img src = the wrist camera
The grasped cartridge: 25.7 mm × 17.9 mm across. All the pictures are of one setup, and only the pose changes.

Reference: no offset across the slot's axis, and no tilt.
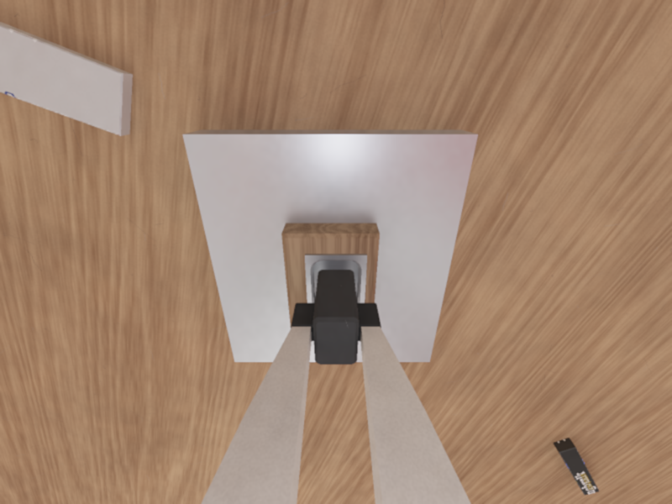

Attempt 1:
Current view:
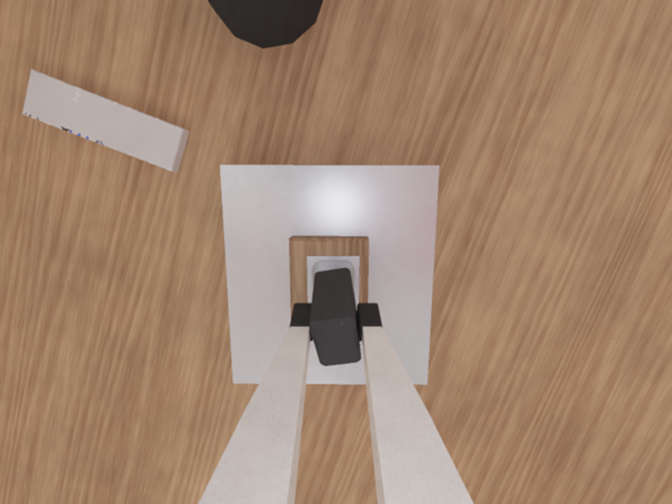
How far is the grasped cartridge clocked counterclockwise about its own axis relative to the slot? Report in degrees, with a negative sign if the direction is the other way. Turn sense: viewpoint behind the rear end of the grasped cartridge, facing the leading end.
+9.6

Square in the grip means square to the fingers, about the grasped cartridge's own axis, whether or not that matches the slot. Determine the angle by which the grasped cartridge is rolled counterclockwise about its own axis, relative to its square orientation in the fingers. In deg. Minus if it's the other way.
+9.6

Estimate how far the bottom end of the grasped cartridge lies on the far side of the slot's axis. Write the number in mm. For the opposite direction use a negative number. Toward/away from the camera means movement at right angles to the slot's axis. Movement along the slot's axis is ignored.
-6.2

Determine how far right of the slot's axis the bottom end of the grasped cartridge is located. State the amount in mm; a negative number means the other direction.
+1.5

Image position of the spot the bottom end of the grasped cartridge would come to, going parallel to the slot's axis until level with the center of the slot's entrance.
(336, 277)

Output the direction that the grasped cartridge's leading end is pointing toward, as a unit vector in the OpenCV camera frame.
[-0.01, -0.49, 0.87]

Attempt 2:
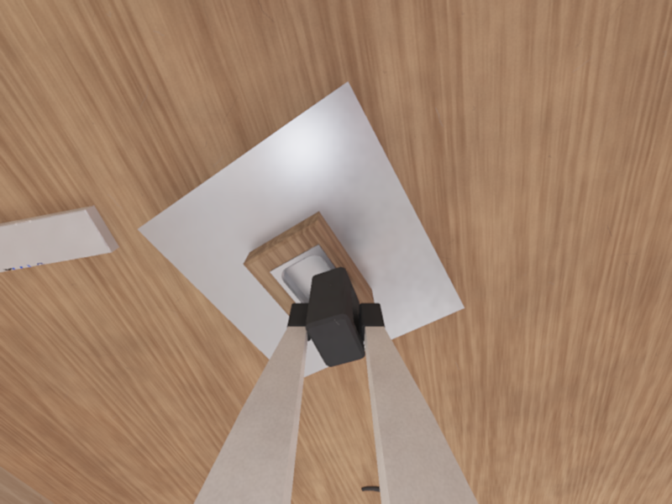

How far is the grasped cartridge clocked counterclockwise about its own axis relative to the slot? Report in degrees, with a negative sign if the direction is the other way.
-10.9

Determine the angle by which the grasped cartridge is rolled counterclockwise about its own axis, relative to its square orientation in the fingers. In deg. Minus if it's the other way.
+20.6

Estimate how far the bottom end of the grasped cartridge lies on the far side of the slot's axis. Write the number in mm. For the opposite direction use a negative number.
-2.8

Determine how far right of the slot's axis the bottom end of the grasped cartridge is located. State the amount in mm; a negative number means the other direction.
+11.6

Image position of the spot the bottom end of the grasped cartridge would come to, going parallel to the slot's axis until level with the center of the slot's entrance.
(336, 281)

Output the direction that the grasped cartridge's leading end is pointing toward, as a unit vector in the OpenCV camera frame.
[0.00, -0.47, 0.88]

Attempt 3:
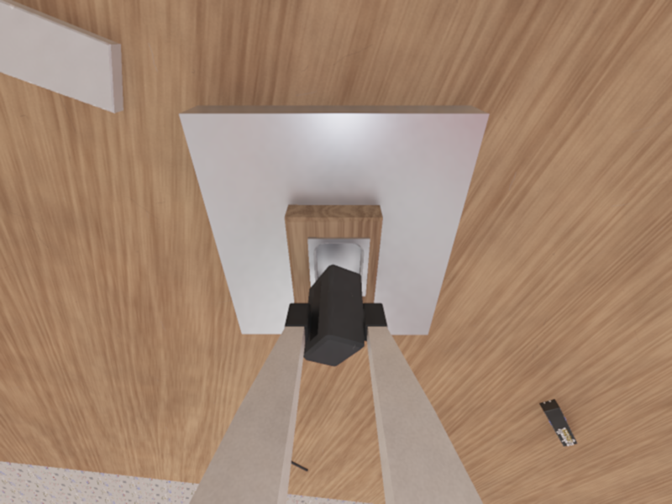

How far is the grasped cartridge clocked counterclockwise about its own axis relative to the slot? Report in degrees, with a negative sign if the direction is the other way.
-28.8

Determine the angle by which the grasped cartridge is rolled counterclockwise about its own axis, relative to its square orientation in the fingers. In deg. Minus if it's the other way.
-28.5

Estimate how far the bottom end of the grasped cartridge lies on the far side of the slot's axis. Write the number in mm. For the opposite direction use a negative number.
0.0

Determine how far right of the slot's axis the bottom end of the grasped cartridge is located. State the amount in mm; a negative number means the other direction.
-2.0

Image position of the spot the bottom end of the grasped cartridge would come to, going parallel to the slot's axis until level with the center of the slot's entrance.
(334, 269)

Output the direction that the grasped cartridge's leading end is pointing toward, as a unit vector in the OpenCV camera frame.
[0.02, -0.74, 0.67]

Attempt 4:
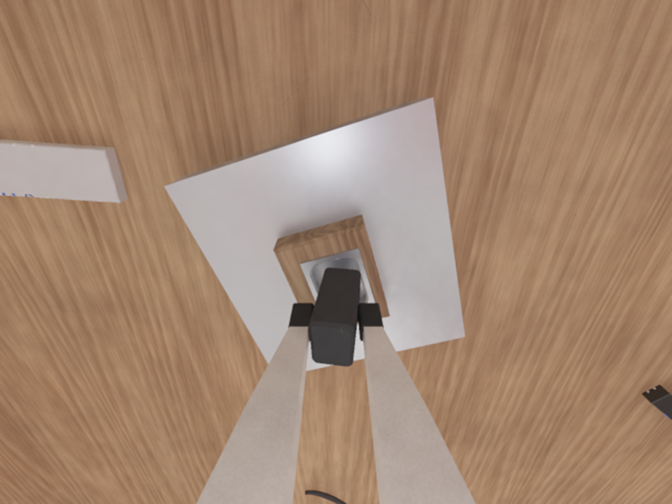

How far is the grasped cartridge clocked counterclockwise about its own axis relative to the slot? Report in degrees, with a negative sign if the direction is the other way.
-17.0

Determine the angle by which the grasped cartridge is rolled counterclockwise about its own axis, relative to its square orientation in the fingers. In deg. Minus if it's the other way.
+0.4

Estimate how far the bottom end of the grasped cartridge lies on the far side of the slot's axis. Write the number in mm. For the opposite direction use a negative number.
-2.5

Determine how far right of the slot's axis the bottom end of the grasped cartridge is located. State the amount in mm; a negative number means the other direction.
+1.5

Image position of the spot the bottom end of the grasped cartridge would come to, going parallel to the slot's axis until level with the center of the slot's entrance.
(342, 282)

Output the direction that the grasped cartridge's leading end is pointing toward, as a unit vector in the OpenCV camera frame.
[0.14, -0.55, 0.82]

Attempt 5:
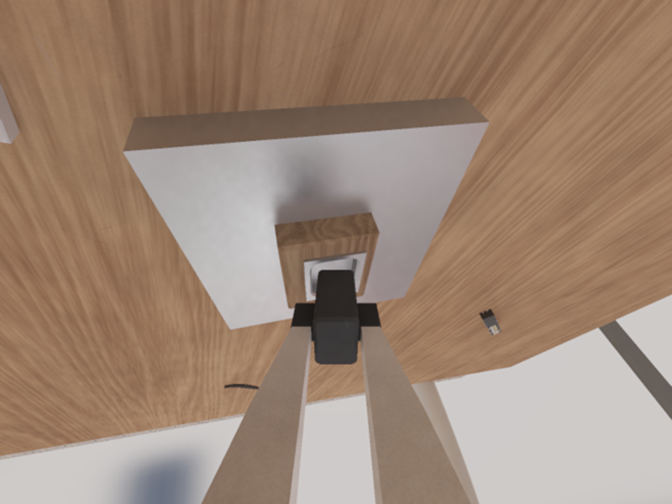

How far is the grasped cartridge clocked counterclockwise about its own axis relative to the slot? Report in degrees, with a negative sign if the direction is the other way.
0.0

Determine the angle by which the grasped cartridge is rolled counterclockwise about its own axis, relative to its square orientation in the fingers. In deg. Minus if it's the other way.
0.0

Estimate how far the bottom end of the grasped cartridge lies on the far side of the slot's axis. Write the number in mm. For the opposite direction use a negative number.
-0.1

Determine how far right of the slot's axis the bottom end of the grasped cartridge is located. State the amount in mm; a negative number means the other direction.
-0.5

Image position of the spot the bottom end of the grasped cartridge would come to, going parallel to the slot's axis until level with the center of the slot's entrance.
(333, 279)

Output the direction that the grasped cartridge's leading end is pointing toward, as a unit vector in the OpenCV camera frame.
[0.00, -0.47, 0.88]
